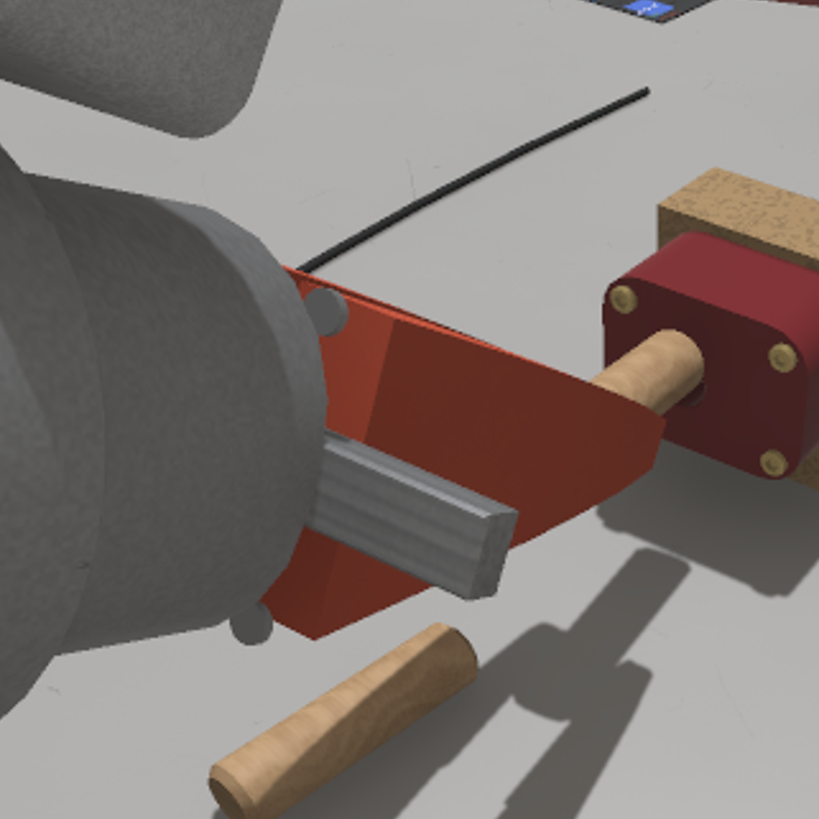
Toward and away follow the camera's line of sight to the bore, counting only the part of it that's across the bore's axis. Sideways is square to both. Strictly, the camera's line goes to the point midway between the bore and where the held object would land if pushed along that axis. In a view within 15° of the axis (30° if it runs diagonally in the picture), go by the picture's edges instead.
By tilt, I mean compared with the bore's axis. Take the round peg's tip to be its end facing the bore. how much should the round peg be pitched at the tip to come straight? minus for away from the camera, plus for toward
+8°

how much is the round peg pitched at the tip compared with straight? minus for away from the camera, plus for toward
-8°

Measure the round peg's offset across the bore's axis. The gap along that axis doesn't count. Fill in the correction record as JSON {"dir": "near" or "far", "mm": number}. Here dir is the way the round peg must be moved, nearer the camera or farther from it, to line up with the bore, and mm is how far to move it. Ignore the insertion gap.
{"dir": "far", "mm": 8.2}

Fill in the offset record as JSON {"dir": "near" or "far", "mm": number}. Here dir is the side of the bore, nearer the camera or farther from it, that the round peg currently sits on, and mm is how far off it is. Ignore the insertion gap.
{"dir": "near", "mm": 8.2}

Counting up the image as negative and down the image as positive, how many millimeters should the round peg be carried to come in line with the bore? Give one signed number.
+2.7 mm
